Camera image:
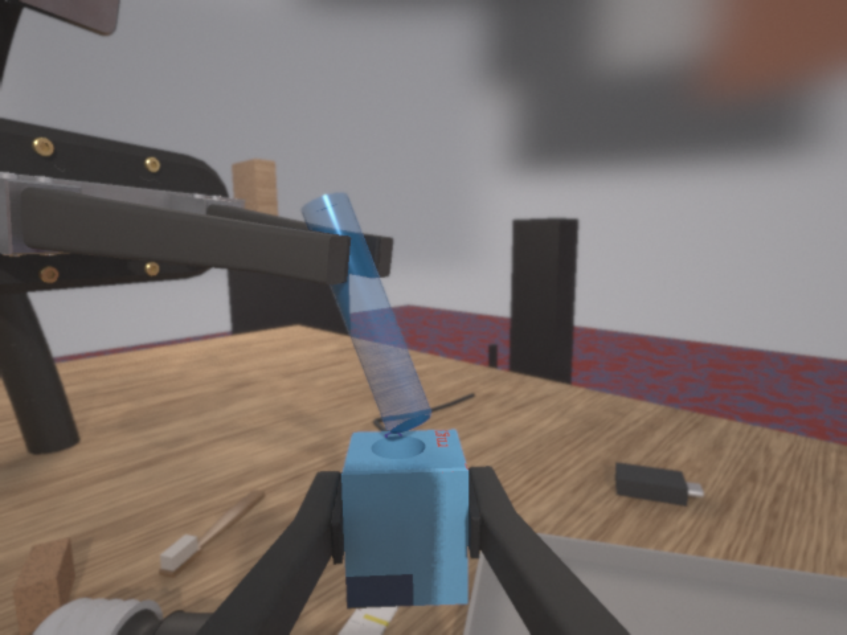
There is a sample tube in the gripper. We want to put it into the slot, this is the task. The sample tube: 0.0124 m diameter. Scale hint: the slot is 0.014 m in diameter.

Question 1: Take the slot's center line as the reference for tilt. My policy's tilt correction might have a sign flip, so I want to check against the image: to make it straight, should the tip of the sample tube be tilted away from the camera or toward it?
The tip should be tilted away from the camera.

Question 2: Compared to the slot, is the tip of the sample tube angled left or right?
Right.

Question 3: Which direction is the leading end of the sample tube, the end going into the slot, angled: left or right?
right

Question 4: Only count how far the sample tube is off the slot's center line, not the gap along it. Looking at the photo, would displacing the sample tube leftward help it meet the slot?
Yes
